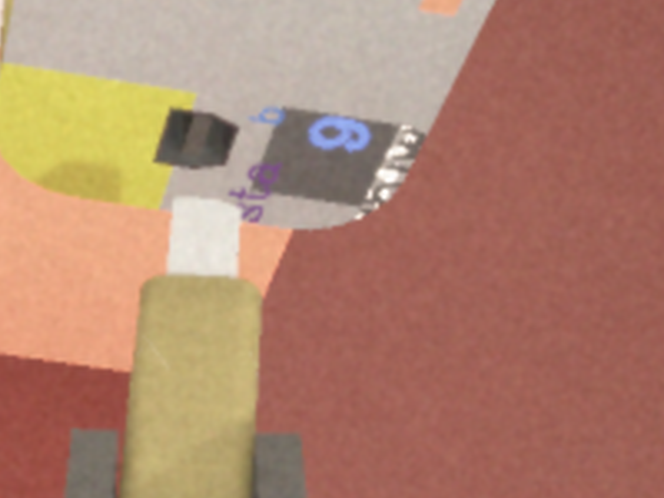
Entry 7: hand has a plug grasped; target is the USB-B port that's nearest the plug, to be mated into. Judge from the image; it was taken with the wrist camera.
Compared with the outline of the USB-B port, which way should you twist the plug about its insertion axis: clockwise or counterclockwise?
Twist it clockwise.
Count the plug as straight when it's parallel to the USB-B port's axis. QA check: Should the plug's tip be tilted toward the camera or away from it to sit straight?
The tip should be tilted 3.9° toward the camera.
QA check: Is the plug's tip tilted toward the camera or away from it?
The tip is tilted 3.9° away from the camera.
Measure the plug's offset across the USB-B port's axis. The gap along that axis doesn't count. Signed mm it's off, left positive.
-1.2 mm
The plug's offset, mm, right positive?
1.2 mm
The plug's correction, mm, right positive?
-1.2 mm
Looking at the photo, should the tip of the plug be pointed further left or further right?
It should be pointed further left.
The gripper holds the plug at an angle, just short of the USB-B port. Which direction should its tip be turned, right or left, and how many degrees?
Left, 2.6 degrees
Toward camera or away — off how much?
4.8 mm toward the camera.
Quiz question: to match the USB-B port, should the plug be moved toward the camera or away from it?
Away from it
